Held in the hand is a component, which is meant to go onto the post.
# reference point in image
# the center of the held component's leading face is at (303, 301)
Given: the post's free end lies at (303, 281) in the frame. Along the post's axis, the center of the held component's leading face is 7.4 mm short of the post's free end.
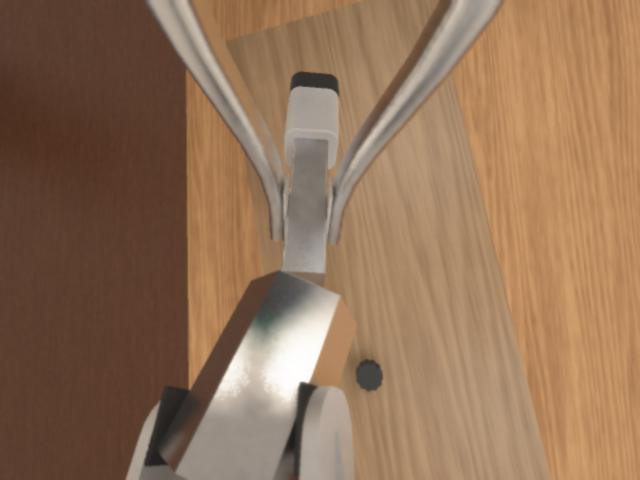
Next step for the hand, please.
Tilt the component's rear end 19.2° to the right, pivoting on its leading end. Twist it 25.4° clockwise, as seen from its rear end. Move the component 0.6 mm to the left and 3.0 mm further from the camera. Then guide it straight on.
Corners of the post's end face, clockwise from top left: (280, 270), (326, 273), (322, 291), (282, 288)
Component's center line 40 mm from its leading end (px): (231, 469)
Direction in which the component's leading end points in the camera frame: [0.35, -0.77, 0.53]
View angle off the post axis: 65.5°
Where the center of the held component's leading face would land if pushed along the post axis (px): (305, 277)
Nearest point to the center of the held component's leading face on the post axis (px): (301, 305)
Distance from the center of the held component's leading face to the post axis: 3.1 mm
